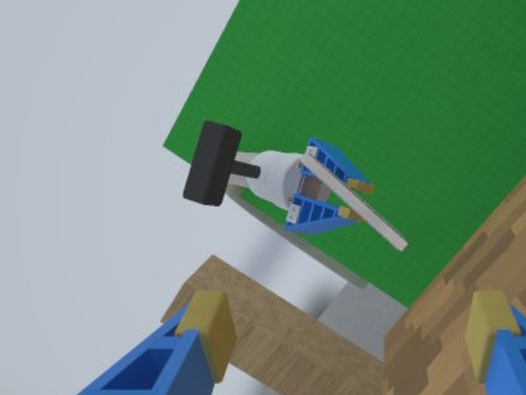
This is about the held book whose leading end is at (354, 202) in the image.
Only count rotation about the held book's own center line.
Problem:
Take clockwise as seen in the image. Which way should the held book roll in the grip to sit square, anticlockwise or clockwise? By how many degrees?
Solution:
26° anticlockwise

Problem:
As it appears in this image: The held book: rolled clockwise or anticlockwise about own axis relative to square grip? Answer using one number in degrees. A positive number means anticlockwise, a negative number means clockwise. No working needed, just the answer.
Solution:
-26

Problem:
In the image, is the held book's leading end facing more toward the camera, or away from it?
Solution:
Toward
